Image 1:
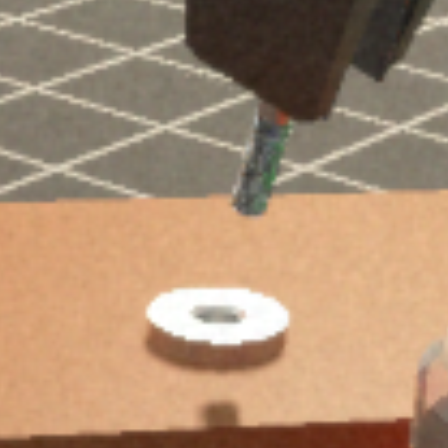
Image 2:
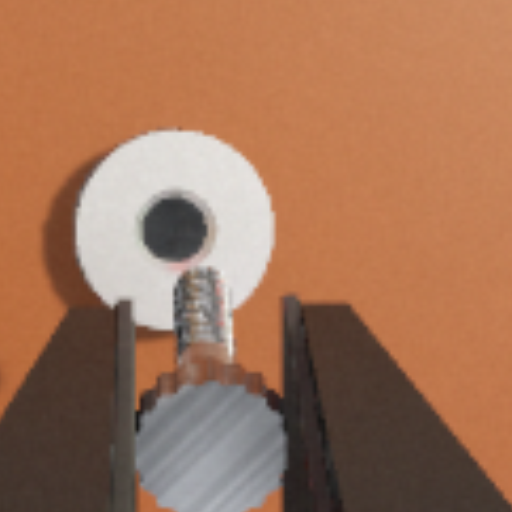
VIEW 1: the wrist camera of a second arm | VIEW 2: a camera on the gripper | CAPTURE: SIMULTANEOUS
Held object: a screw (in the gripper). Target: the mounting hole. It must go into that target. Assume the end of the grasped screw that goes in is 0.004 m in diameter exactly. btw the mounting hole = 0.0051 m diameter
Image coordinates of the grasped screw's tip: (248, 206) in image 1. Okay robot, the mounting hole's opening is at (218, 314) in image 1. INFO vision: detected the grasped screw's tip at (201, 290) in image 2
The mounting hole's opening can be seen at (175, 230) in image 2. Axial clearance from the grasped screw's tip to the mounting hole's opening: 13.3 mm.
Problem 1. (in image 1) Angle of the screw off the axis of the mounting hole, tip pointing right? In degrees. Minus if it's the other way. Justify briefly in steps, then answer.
Tip at (248, 206)
10 mm back along its center line: (270, 131)
If it were straight, that would be at (253, 115)
The difference has a component of 17.6 px right
At about 9.64 px/mm, that's 17.6 / 9.64 = 1.8 mm
Its back end leans asin(1.8 / 10) = 10° that way, so its tip points left
So: -10

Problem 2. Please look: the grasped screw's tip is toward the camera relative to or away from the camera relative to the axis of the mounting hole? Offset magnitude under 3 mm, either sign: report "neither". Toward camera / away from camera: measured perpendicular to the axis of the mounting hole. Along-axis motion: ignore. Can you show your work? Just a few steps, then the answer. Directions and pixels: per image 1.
Tip at (248, 206), mounting hole at (218, 314)
Gap along the axis ≈ 13.3 mm
Pushed straight in, it lands at (241, 323)
Its miss has a component of 8.0 px toward the camera
Scale that way ≈ 3.58 px/mm
Offset = 8.0 / 3.58 = 2.2 mm
So: neither

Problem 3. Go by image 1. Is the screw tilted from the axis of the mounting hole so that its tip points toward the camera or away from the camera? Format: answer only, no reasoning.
away

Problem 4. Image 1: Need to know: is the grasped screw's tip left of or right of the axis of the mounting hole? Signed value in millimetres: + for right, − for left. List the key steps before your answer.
Tip at (248, 206), mounting hole at (218, 314)
Gap along the axis ≈ 13.3 mm
Pushed straight in, it lands at (241, 323)
Its miss has a component of 23.7 px right
Scale that way ≈ 9.17 px/mm
Offset = 23.7 / 9.17 = 2.6 mm
So: 2.6
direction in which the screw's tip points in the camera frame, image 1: [-0.22, 0.65, 0.73]
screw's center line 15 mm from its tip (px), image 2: (207, 384)
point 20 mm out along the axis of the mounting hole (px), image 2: (225, 248)
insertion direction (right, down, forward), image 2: [-0.17, -0.08, 0.98]
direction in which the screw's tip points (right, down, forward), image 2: [-0.02, -0.39, 0.92]
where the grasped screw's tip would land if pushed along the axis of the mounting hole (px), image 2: (170, 275)

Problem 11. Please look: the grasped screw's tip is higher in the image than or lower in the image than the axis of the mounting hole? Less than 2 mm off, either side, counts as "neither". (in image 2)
lower

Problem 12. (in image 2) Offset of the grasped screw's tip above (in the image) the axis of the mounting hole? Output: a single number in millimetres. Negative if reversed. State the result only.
-3.4
